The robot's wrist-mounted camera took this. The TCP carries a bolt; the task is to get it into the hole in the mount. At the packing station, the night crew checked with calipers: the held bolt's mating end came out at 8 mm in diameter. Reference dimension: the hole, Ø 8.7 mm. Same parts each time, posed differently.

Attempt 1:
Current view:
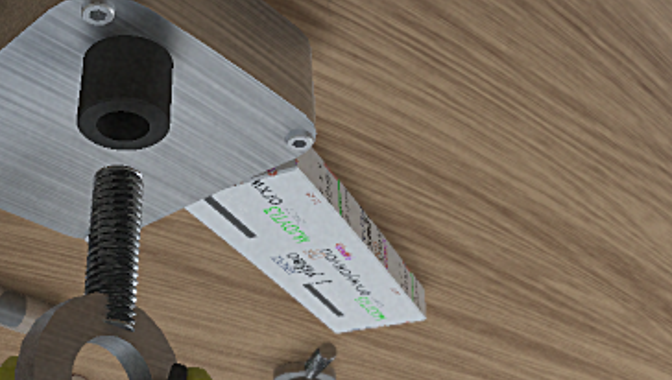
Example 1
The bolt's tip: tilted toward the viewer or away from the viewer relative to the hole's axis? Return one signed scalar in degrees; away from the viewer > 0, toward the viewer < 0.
0
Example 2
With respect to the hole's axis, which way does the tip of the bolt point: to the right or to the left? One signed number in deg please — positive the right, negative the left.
0
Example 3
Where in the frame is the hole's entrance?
(122, 126)
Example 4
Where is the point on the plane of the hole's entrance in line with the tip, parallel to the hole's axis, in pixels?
(122, 126)

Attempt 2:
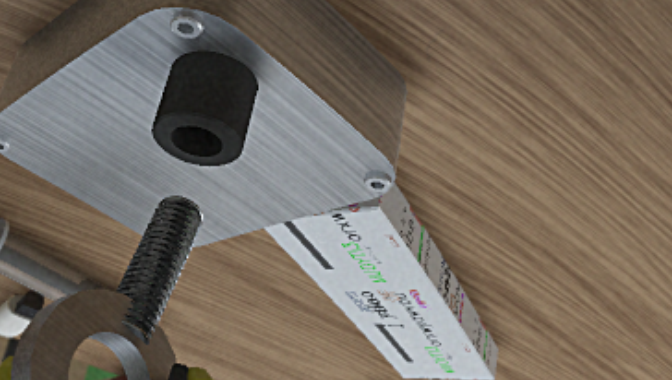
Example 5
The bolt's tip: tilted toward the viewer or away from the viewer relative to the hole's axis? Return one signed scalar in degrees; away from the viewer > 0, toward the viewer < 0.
12
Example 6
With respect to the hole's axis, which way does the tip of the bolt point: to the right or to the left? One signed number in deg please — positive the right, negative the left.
7
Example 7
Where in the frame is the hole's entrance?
(196, 141)
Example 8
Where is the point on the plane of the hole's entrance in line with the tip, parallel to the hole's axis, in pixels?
(196, 157)

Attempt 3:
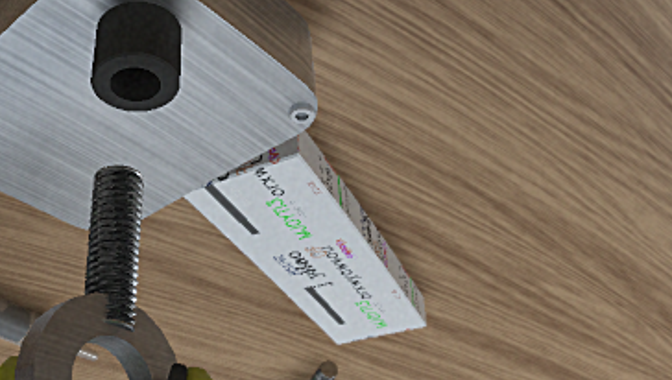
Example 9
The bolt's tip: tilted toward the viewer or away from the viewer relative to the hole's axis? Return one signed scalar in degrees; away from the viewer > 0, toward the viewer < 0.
-5
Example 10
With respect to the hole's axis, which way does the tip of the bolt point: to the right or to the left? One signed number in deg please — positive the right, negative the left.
0
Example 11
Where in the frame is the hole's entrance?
(135, 84)
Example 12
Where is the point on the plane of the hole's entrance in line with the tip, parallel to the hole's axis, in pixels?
(126, 84)

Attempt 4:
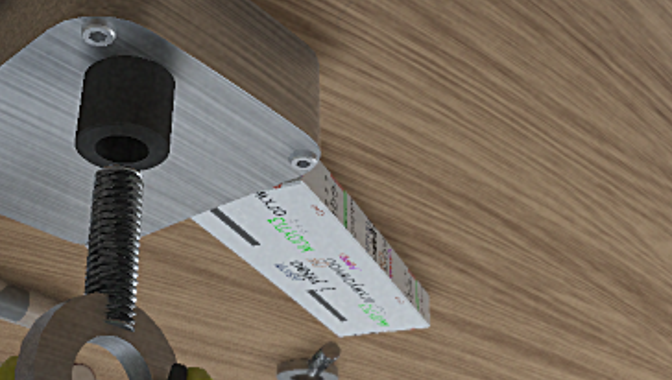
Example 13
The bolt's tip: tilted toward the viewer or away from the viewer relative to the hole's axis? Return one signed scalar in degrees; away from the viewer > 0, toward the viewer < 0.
2
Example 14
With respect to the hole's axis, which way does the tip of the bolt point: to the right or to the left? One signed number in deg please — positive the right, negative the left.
-2
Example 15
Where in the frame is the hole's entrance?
(121, 149)
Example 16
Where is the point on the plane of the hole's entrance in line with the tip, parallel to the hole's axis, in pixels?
(122, 149)

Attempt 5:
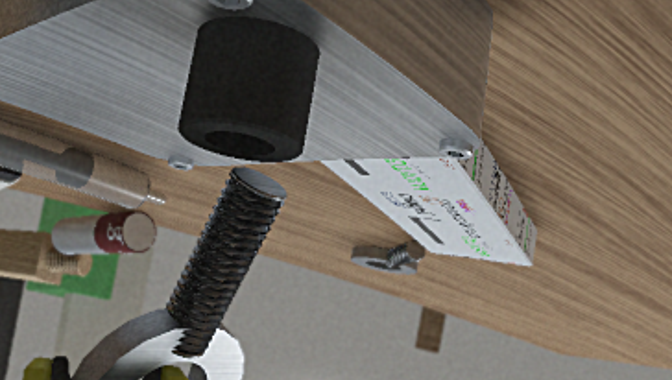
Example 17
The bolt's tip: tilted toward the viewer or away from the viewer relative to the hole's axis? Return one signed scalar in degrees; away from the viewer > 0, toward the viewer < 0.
-31
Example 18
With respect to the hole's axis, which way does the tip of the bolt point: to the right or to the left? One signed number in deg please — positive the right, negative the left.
15
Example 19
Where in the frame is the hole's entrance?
(239, 143)
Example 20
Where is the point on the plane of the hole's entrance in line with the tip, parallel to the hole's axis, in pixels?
(264, 158)

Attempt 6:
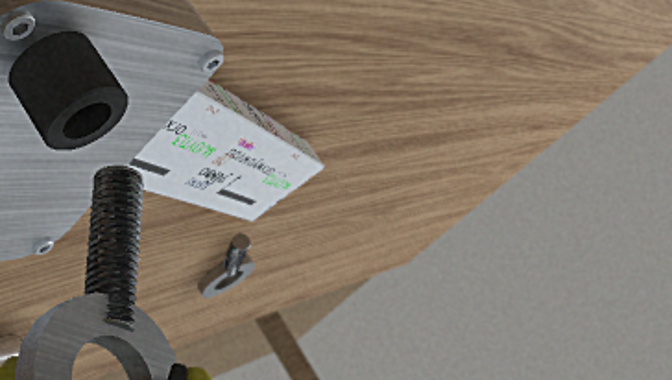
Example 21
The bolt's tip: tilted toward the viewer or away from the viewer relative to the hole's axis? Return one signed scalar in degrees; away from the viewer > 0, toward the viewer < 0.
12
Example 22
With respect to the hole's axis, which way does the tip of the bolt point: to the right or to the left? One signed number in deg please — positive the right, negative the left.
30
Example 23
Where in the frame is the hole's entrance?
(87, 121)
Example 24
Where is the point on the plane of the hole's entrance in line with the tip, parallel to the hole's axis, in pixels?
(87, 127)

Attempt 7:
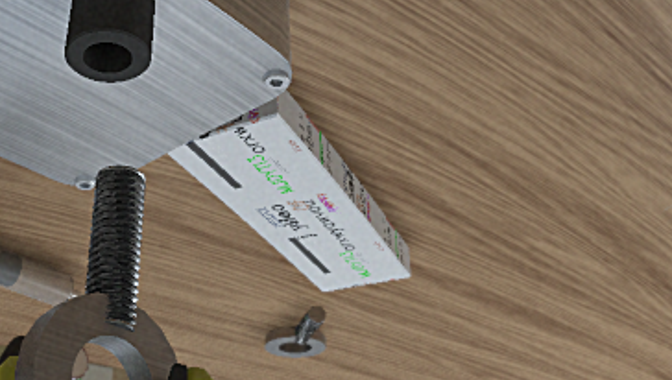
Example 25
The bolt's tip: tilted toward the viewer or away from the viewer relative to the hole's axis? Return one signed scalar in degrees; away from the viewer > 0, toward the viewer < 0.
0
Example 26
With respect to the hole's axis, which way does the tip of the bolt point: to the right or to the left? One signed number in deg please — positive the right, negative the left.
0
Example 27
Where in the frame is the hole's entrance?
(107, 58)
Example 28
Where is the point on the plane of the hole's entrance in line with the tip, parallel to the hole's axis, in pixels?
(131, 50)

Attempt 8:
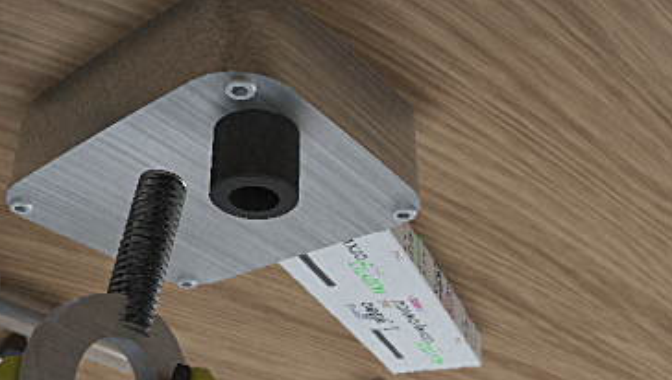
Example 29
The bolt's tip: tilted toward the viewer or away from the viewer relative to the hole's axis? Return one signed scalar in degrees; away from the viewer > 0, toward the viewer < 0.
0
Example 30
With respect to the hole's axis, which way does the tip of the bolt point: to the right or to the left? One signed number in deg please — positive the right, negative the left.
8
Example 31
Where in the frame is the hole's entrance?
(253, 199)
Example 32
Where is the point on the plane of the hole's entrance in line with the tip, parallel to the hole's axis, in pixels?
(166, 162)
